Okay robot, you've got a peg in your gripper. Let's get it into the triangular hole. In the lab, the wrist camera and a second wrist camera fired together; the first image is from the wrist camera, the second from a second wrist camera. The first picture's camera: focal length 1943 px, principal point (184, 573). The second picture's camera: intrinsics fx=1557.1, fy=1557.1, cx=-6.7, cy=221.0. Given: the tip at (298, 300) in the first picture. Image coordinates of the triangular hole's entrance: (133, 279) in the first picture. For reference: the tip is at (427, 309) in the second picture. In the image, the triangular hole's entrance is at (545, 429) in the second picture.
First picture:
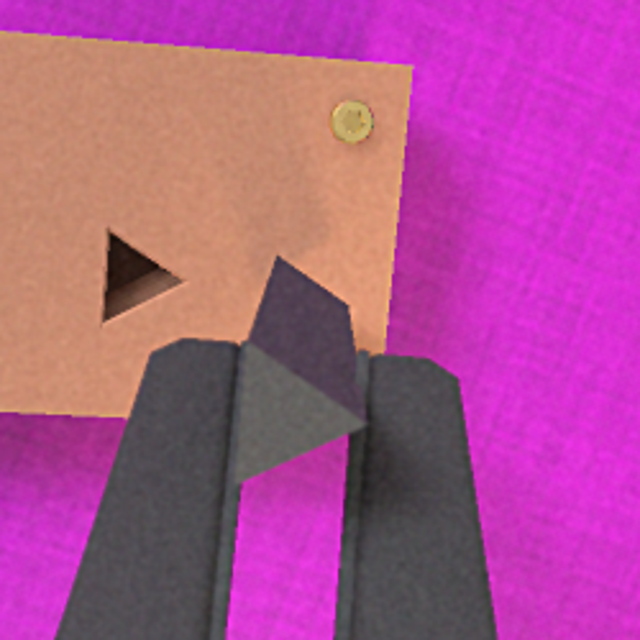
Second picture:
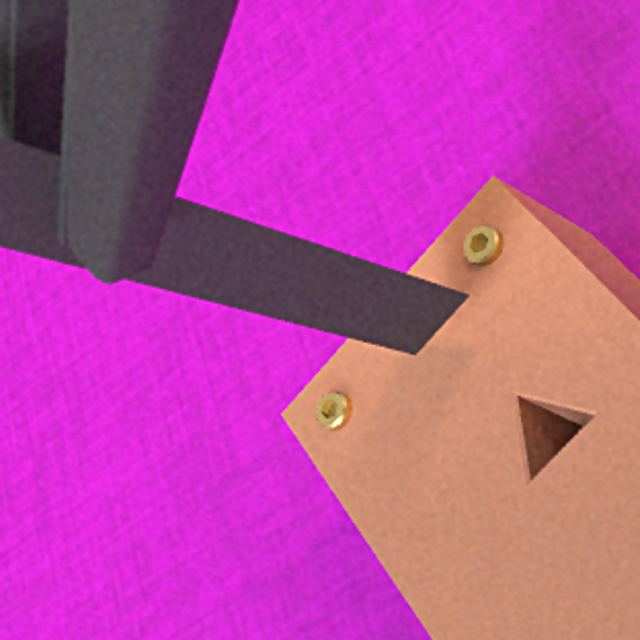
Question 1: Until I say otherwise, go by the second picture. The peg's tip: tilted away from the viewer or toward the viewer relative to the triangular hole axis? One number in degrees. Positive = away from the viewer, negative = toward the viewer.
12.6

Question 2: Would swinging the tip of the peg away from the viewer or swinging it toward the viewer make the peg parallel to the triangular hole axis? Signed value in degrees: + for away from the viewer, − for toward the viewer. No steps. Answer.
-12.6

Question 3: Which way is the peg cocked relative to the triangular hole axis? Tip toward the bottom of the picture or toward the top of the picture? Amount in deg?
4.9 deg up

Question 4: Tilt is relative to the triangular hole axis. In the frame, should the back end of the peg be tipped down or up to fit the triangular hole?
up

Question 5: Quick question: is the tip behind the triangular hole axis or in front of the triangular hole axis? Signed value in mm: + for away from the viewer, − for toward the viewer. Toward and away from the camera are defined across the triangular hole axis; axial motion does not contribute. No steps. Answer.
13

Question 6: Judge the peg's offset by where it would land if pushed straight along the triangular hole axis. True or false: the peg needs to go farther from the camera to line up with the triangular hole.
False
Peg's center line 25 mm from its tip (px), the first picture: (294, 328)
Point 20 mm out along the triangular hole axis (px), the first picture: (166, 302)
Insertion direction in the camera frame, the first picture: [-0.17, -0.24, 0.96]
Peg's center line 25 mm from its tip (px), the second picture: (289, 267)
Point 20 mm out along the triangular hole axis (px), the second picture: (412, 368)
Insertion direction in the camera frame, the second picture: [0.76, 0.33, 0.55]
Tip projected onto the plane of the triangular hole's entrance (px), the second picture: (465, 328)
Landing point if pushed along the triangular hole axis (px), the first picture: (283, 293)

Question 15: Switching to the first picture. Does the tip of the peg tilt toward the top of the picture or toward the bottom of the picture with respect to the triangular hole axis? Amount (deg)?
1.3 deg down

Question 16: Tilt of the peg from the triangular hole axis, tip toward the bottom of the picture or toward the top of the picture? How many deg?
1.3 deg down
